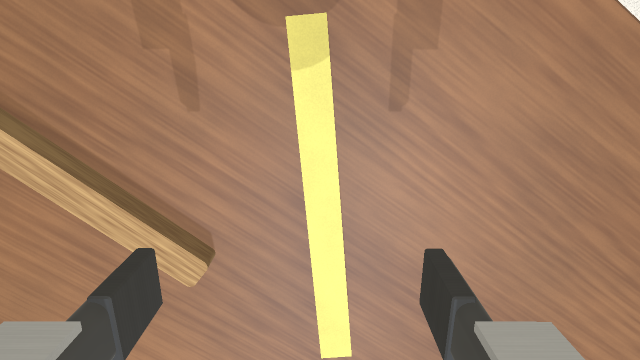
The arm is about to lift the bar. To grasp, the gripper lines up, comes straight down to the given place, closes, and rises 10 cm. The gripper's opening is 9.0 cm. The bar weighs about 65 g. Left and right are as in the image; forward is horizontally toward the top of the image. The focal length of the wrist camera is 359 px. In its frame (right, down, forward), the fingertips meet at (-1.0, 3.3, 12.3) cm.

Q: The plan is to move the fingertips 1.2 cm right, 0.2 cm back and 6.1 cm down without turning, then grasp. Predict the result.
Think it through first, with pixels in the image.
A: Open fingertips: (235, 213) and (412, 213)
Their height above the table: 1.5 cm
Way in: clear.
The fingers overlap it by 1.0 cm from their tips.
Width at the pads: 1.8 cm
Once gripped, the pads press on it head-on.
Weight: about 65 g
Center of mass: (323, 202), 0.5 cm horizontally from the middle of where it's gripped
The pads can hold that.
Answer: It's held firmly, and lifts cleanly.

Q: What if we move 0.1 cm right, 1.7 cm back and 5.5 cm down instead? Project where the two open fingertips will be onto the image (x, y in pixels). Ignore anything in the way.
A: (212, 245) and (391, 245)

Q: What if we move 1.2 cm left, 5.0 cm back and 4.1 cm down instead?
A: (183, 318) and (365, 319)
